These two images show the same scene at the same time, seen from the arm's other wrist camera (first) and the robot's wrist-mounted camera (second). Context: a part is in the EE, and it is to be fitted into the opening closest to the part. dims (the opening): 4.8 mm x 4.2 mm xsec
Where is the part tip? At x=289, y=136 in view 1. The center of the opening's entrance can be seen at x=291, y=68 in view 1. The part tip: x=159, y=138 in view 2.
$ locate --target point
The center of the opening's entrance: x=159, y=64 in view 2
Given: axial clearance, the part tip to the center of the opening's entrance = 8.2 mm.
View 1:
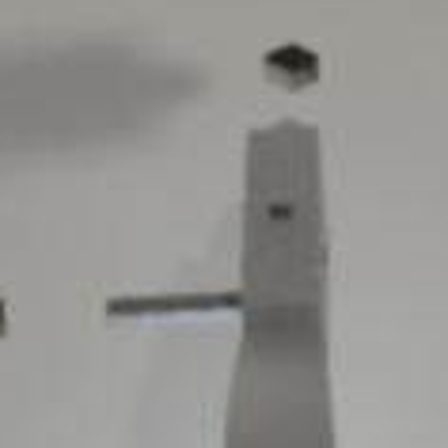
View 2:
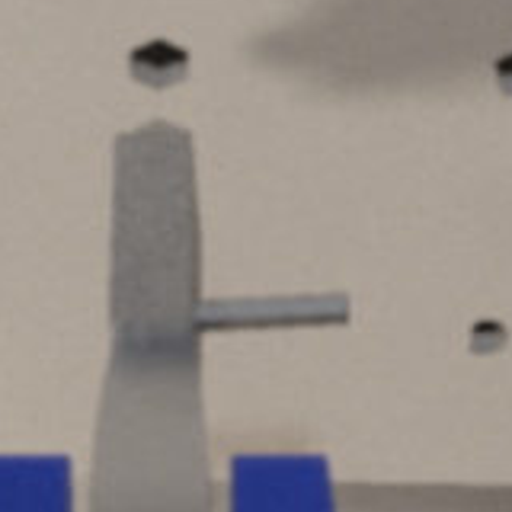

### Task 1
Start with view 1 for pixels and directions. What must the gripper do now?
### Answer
Turn the part 6° clockwise, as seen from its back end. Then push it straight in.
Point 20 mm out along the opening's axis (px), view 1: x=289, y=242
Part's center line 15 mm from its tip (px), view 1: x=286, y=273
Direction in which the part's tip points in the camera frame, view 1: [0.00, -0.73, 0.68]
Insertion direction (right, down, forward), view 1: [0.00, -0.73, 0.68]
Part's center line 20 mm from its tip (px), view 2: x=156, y=341
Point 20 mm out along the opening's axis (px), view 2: x=156, y=254
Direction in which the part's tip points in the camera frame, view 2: [0.00, -0.73, 0.68]
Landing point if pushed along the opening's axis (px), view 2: x=160, y=64
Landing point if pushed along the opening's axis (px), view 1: x=290, y=68
